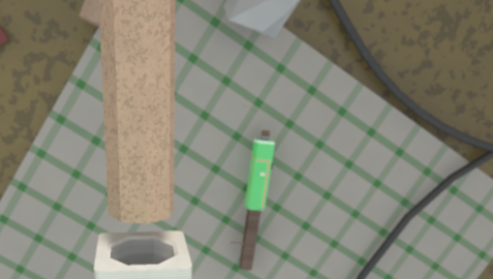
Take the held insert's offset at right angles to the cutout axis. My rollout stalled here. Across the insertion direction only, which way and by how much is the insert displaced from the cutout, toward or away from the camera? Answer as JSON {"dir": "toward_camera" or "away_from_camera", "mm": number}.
{"dir": "away_from_camera", "mm": 2}
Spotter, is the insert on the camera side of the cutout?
No
